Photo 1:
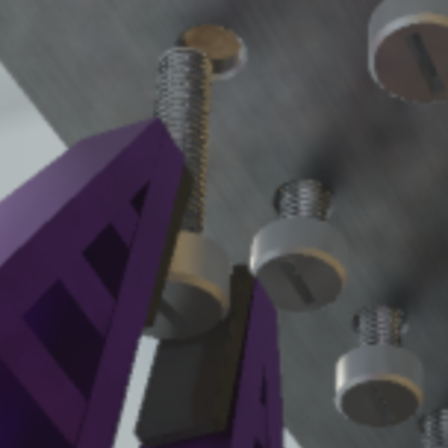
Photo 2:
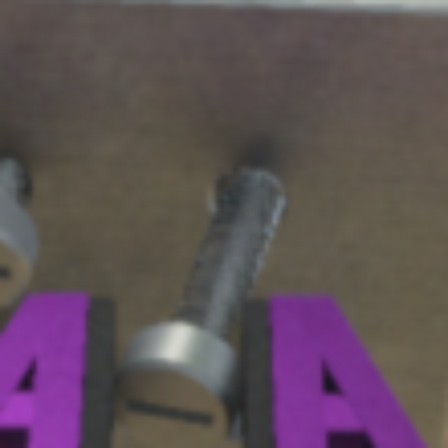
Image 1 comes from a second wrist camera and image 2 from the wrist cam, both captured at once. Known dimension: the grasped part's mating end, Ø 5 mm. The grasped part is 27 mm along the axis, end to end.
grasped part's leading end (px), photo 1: (186, 63)
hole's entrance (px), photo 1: (210, 52)
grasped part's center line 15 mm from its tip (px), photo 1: (176, 193)
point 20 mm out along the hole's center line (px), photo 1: (182, 205)
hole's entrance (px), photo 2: (248, 200)
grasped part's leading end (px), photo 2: (255, 192)
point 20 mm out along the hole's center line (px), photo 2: (224, 363)
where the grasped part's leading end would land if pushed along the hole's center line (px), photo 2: (256, 181)
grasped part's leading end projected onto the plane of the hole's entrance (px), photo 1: (188, 53)
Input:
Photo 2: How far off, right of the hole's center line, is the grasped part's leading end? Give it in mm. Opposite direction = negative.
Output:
0.5
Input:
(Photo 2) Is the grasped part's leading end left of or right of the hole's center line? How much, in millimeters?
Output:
right, 0.5 mm
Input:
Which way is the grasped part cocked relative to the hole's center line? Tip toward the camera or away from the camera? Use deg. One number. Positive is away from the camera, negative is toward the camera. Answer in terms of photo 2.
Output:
-1
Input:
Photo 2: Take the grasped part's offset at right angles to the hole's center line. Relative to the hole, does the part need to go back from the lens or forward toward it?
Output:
Back from the lens, 2.0 mm.
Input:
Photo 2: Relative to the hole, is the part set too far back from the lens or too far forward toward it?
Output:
Too far forward toward the lens, 2.0 mm.
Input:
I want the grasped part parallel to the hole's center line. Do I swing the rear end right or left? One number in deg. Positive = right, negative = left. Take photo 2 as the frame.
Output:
8
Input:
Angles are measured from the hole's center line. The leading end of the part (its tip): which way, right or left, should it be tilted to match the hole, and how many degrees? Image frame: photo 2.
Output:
Left, 8°
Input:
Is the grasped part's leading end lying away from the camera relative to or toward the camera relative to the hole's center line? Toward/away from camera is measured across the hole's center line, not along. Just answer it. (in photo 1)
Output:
away
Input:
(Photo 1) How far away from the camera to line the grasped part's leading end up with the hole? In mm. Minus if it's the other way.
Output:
-0.6
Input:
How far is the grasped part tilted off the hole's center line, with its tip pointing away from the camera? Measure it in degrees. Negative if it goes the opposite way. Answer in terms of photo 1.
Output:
-7
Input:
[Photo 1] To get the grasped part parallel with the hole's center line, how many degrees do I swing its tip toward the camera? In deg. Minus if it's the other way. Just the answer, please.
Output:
-7
